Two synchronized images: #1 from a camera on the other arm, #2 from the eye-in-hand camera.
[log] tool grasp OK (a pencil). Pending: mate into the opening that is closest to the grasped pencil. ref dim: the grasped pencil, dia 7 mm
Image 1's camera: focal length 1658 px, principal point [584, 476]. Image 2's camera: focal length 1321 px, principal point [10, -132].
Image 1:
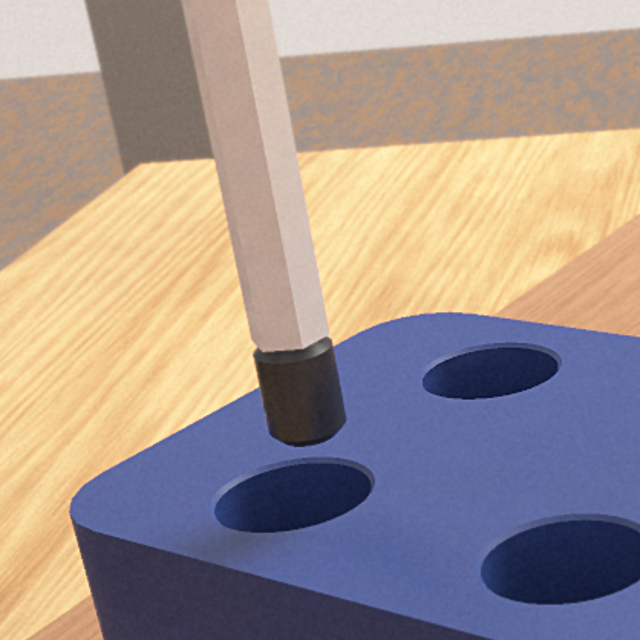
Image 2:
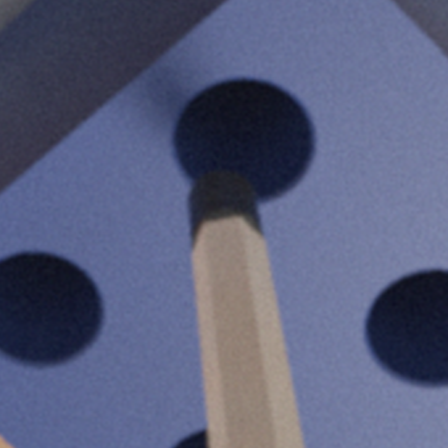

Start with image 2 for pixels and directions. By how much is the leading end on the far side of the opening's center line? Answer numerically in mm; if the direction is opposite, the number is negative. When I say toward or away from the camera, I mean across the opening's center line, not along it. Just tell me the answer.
2.1

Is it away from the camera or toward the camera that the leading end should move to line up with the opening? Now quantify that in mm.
Toward, 2.1 mm
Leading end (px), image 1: [309, 434]
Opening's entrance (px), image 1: [292, 493]
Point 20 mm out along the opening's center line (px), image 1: [251, 289]
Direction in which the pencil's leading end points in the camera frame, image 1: [0.10, 0.89, 0.44]
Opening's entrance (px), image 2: [243, 142]
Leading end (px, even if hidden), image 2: [221, 196]
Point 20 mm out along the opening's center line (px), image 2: [262, 248]
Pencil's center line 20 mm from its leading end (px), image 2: [237, 315]
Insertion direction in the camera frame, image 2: [0.08, -0.29, 0.95]
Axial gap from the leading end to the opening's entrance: 6.6 mm
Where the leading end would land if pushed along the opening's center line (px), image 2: [216, 163]
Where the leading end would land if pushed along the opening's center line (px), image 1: [322, 500]
